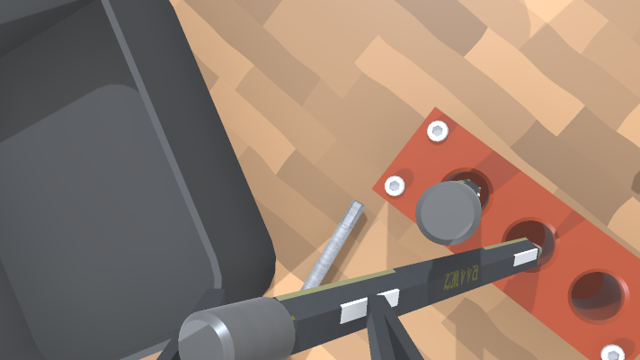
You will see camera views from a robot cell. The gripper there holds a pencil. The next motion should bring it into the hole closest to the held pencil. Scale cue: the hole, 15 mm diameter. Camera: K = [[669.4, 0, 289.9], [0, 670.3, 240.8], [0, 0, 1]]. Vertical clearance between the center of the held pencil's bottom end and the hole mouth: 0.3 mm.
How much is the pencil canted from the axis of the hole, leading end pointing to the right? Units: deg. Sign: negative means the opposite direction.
+20.6

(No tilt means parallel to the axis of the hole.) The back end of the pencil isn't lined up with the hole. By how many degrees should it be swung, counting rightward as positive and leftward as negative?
+20.6°

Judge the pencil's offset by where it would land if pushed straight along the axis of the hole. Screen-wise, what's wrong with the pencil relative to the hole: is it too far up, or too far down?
It's too far down on the screen.

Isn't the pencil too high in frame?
No

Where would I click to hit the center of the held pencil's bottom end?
(541, 248)

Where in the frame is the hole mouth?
(530, 245)

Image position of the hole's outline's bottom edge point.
(529, 269)

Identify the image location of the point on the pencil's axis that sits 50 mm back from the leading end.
(481, 266)

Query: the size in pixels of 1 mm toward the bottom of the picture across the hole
3.2

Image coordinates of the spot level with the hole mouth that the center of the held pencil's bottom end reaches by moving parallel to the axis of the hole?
(541, 248)
